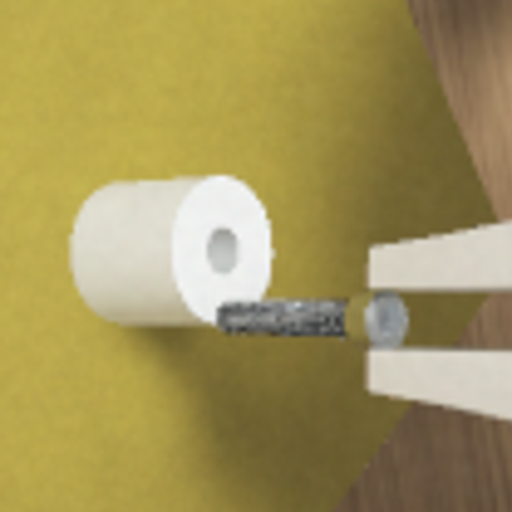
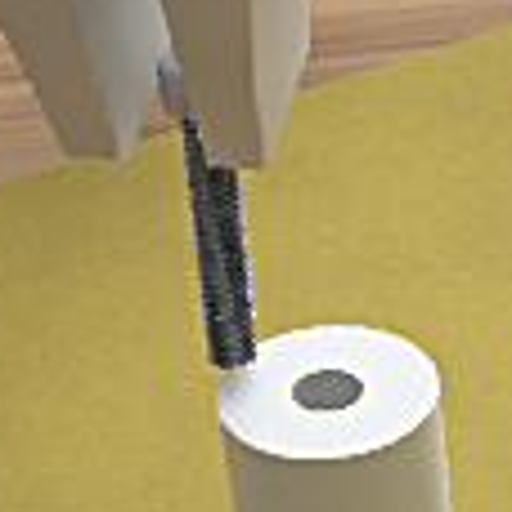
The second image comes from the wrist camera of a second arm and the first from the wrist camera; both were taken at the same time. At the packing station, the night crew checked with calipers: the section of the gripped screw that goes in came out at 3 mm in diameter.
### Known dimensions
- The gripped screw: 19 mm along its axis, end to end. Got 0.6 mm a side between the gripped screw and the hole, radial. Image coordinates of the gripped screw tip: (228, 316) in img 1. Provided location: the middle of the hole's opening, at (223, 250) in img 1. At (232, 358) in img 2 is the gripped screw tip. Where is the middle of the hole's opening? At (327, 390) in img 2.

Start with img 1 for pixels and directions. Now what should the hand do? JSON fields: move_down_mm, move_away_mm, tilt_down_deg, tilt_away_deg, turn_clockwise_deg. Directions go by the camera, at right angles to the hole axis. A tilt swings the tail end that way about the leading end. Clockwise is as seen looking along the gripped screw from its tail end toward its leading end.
{"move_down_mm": -5.6, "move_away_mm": 0.8, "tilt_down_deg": 0, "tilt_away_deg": 7, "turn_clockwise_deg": 0}
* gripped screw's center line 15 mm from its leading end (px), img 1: (356, 319)
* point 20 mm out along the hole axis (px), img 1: (414, 246)
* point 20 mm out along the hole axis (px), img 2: (290, 88)
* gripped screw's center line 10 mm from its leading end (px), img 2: (215, 201)
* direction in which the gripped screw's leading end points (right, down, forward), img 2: [0.02, 0.78, 0.62]
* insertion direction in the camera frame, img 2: [0.03, 0.71, 0.70]
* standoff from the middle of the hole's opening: 1 mm
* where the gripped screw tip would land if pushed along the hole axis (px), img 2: (235, 376)
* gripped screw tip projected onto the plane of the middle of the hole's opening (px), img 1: (217, 316)
